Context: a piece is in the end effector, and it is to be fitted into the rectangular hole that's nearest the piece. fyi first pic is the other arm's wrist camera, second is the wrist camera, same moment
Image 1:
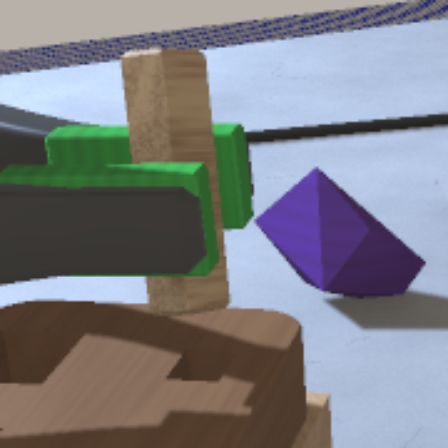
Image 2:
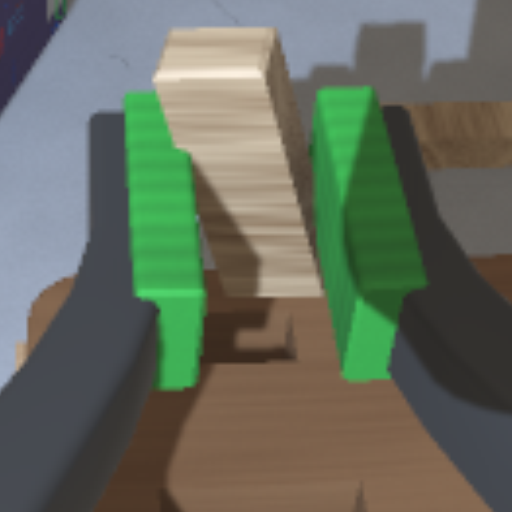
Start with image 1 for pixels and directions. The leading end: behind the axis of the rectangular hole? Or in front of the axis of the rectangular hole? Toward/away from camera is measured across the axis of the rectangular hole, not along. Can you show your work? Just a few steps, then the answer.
Image 1: leading end at [191, 312], rectangular hole at [202, 364]
Image 2: leading end at [280, 275], rectangular hole at [240, 337]
Let g be the gap along the axis, d the offset away from image 1's camera, and s the offset to the right in image 1
s ≈ -1.0 mm
In image 1 it looks 7.6 mm out along the axis: 0.92 g + 0.38 d = 7.6
In image 2 it looks 3.6 mm across the axis (right is positive): -0.89 d - 0.46 s = 3.6
Solving: g = 9.7 mm, d = -3.5 mm
Answer: In front
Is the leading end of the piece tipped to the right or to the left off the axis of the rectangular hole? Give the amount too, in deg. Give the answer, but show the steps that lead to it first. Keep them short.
Leading end at [191, 312]
30 mm back along its center line: [167, 94]
If it were straight, that would be at [170, 100]
The difference has a component of 2.4 px to the left
At about 7.3 px/mm, that's 2.4 / 7.3 = 0.3 mm
Its top leans asin(0.3 / 30) = 1° that way, so its leading end points to the right
Answer: 1 degree right
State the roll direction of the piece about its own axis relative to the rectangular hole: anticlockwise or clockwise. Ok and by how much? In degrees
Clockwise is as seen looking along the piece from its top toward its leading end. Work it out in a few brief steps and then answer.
Across its leading end, its midline runs from [175, 312] to [206, 311]
Matched to the rectangular hole, that would run from [172, 313] to [209, 311]
So it's rolled about 17° clockwise
Answer: 17 degrees clockwise
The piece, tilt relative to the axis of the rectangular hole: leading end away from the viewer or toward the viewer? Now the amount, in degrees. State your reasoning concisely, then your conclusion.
If it were straight, the piece would be seen about 69° from end-on
It's seen about 86° from end-on
Its top leans 86 - 69 = 17° away from the viewer, so its leading end points toward the viewer
Answer: 17 degrees toward
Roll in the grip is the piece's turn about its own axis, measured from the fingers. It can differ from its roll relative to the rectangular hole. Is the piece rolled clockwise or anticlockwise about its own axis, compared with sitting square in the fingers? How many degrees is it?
16 degrees clockwise
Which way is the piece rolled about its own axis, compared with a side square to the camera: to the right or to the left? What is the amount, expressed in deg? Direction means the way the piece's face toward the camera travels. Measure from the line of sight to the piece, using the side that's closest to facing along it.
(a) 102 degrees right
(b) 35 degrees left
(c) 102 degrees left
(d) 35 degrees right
b
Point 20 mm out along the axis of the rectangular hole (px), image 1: [190, 234]
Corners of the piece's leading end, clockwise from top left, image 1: [156, 316], [193, 309], [224, 308], [188, 315]
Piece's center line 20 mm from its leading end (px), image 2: [246, 157]
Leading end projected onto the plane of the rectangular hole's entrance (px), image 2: [273, 334]
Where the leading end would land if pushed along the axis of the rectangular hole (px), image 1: [197, 374]
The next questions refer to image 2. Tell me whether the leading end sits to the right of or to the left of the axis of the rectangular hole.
Right
